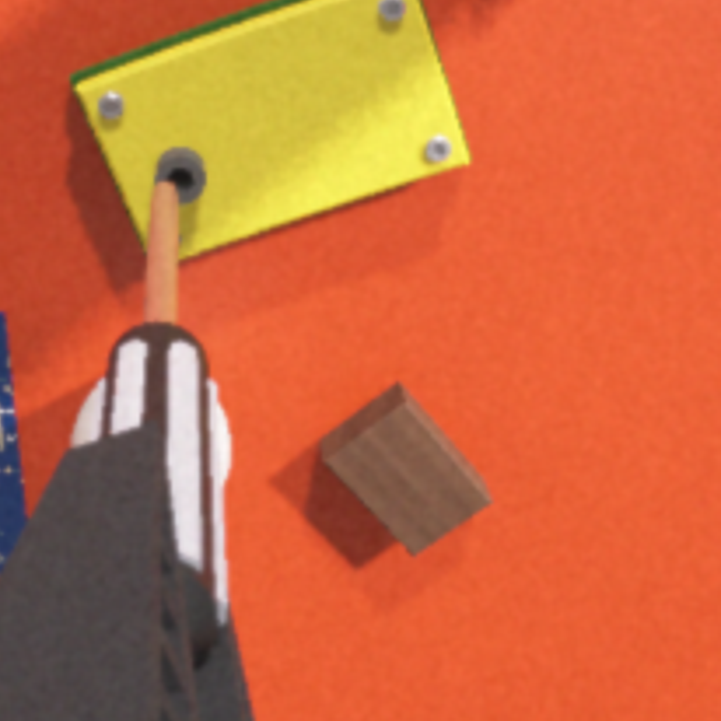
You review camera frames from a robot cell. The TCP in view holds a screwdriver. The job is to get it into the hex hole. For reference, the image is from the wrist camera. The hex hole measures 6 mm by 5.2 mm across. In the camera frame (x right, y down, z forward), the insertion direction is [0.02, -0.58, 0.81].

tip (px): x=164, y=192
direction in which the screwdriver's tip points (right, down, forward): [0.02, -0.58, 0.81]
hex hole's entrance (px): x=180, y=180
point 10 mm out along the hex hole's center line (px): x=180, y=196

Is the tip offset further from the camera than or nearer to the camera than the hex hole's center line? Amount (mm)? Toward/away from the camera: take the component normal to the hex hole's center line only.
1.0 mm further

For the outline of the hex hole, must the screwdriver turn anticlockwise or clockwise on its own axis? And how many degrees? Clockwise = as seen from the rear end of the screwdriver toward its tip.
Hard to tell from this view: somewhere between 11° clockwise and 23° anticlockwise. I'd look again from closer, or from another side.
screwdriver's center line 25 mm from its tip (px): x=163, y=236

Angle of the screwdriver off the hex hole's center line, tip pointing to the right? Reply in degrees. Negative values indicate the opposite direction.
0
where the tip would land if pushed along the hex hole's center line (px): x=165, y=185
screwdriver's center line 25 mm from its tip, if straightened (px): x=163, y=236
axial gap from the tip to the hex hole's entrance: 5.0 mm
